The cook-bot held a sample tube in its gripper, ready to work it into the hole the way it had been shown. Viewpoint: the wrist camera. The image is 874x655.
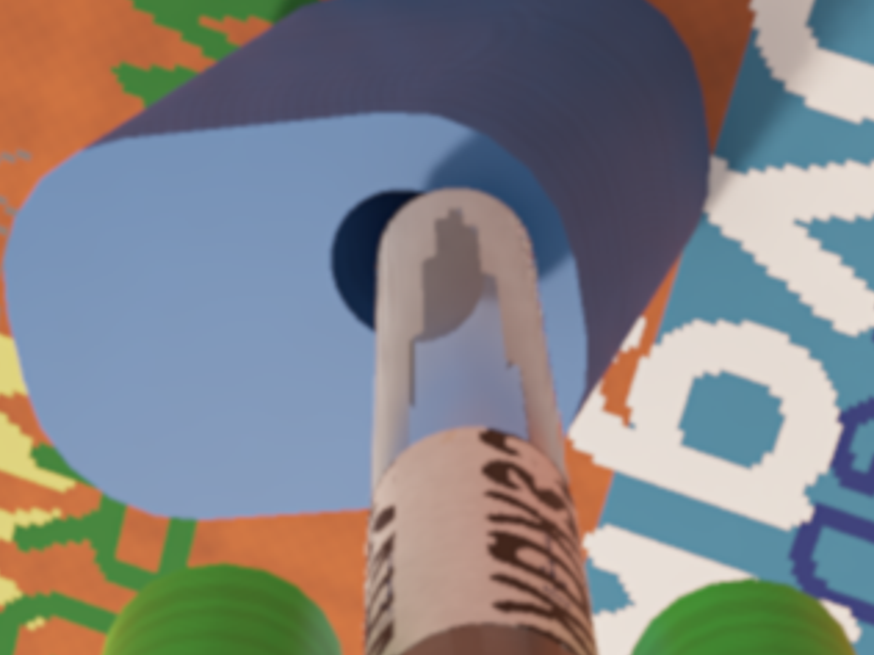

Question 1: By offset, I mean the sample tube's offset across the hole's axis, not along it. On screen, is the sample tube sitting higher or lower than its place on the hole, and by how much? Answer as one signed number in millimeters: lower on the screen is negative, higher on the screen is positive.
+1.3 mm
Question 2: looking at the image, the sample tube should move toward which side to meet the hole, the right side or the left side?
the left side
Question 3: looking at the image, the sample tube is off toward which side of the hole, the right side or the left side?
the right side
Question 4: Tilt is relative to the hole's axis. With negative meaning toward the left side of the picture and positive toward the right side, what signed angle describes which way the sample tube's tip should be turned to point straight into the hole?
+15°
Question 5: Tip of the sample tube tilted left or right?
Left
